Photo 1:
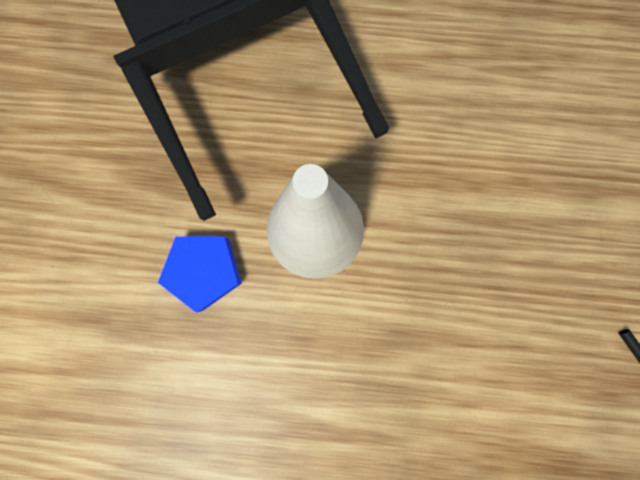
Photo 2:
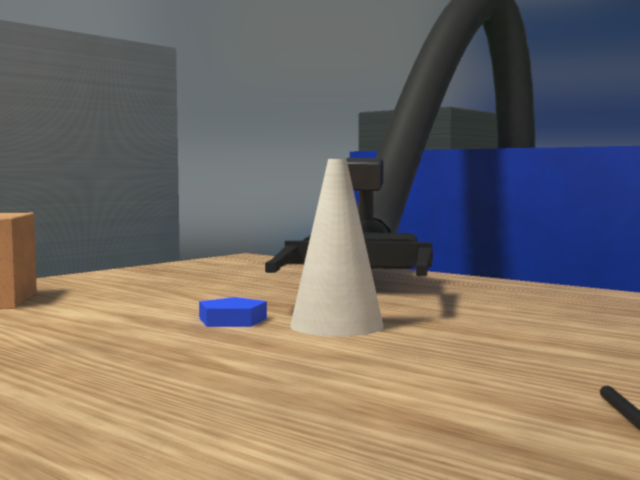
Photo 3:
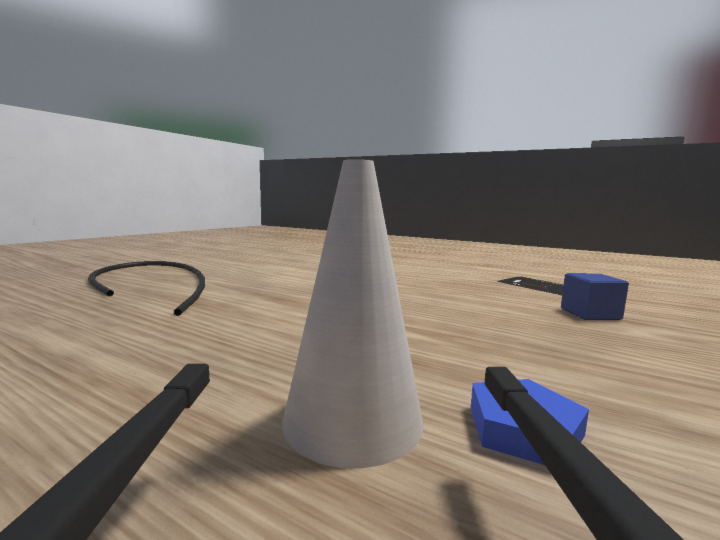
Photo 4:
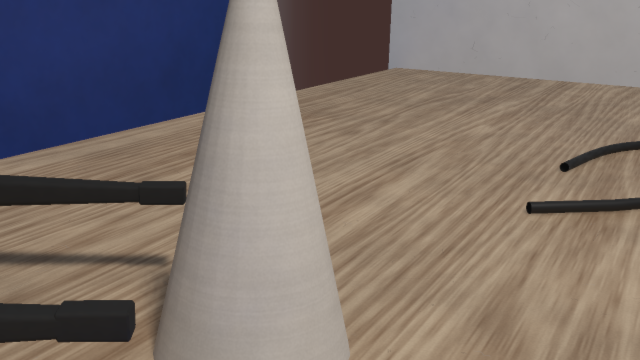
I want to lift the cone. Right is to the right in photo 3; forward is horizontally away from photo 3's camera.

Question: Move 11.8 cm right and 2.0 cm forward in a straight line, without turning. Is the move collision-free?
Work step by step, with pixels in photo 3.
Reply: Path of the gripper's tip: (348, 374) to (632, 357)
Height above the table: 3.6 cm to 3.6 cm
After 4.3 cm, a finger hits the cone at (328, 373).
Answer: No
